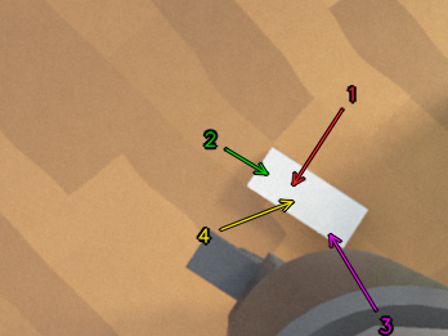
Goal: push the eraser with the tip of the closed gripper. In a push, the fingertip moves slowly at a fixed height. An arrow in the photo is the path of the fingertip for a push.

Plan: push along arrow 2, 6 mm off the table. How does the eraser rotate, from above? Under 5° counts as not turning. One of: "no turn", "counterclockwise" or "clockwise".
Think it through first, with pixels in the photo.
The push goes from [225, 149] to [266, 173].
In the photo, it goes mostly right.
The center of mass is at [306, 197].
The push's line passes through the center of mass.
Pushing right, through the center of mass, slides it with almost no turn.
Answer: no turn
